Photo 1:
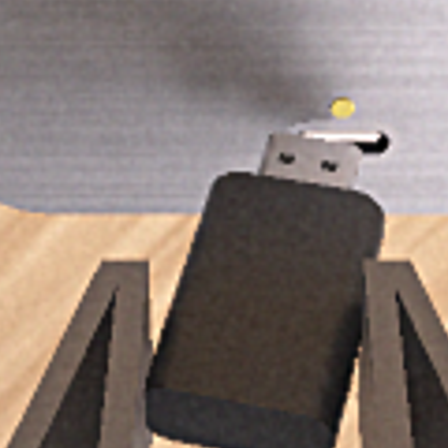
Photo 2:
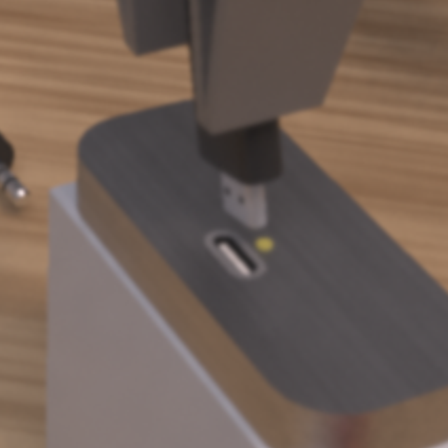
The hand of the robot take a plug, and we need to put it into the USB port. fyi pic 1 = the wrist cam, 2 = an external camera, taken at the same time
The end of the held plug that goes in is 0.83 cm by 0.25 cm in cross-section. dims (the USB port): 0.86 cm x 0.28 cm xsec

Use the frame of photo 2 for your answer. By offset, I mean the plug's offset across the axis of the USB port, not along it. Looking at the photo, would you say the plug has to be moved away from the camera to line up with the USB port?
No

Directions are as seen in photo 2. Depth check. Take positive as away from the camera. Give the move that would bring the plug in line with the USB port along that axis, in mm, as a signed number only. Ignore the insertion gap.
-3.5

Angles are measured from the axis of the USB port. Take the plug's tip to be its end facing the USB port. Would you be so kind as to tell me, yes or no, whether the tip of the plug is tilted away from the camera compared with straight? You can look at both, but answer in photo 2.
No

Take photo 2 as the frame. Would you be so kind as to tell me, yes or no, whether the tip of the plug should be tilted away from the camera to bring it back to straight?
Yes

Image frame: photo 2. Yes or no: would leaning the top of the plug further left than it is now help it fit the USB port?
no

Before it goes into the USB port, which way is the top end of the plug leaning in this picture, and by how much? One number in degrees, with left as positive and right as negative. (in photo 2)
8°

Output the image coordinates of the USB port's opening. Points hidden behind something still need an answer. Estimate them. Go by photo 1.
(341, 142)

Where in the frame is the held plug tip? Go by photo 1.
(315, 146)

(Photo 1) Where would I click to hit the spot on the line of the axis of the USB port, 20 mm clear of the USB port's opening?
(352, 319)

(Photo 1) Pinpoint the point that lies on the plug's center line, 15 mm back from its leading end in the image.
(277, 279)

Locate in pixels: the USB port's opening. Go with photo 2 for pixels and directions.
(234, 254)

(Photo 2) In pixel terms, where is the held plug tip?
(245, 217)

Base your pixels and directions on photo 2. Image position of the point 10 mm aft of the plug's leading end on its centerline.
(238, 143)

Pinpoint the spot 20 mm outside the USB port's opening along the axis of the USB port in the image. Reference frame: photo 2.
(244, 118)

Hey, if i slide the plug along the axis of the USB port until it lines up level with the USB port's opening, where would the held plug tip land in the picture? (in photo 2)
(243, 238)

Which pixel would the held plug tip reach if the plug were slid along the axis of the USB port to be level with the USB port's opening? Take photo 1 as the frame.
(314, 120)

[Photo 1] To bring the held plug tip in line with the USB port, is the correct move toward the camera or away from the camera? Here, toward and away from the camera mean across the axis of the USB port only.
Away

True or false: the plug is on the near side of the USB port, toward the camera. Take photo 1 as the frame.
True

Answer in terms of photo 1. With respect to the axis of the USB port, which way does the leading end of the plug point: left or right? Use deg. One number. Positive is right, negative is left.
13
